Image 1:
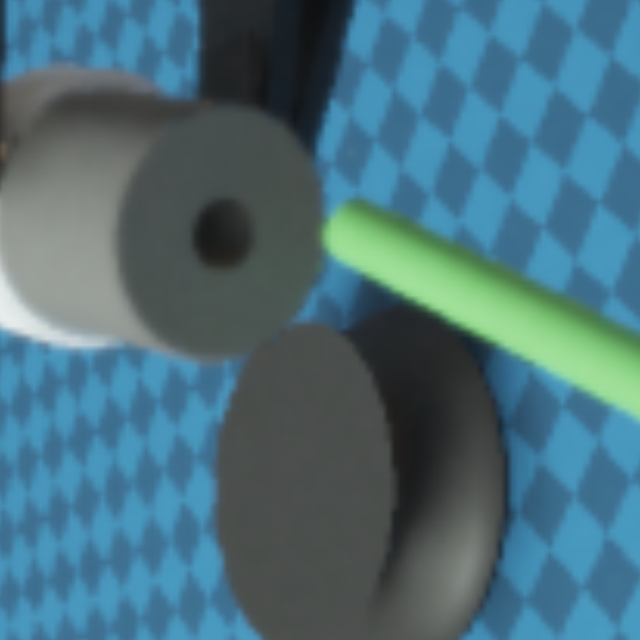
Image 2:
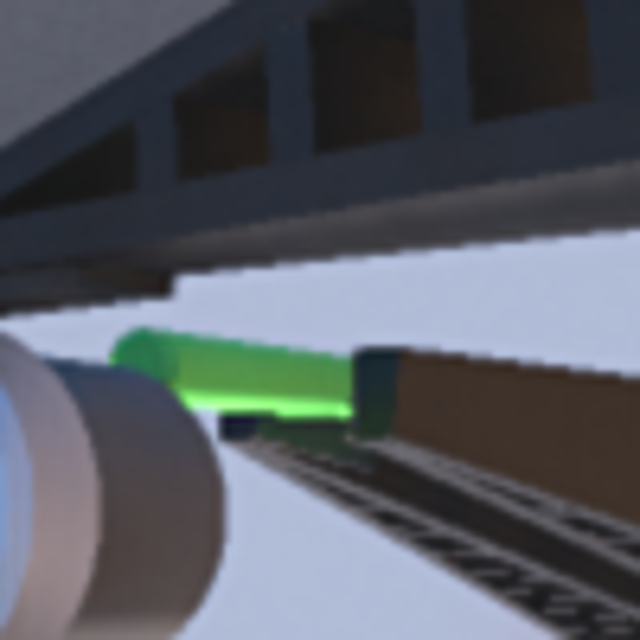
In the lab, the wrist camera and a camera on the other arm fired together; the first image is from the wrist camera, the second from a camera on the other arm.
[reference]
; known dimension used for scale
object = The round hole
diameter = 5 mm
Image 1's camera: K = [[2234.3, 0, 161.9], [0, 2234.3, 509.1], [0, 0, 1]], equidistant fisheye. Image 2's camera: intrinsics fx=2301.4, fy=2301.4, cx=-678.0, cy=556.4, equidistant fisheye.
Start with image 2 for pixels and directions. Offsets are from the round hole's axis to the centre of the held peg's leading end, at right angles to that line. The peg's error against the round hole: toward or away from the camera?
Toward
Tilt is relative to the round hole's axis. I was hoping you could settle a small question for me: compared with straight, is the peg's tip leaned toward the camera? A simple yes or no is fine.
Yes
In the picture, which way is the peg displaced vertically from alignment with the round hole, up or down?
Up
